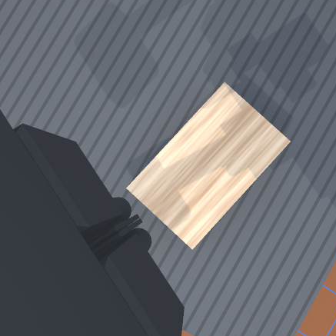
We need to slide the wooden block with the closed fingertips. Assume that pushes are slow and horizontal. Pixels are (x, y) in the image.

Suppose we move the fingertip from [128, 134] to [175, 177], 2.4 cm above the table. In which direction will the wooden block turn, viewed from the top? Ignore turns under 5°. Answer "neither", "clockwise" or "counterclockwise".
counterclockwise
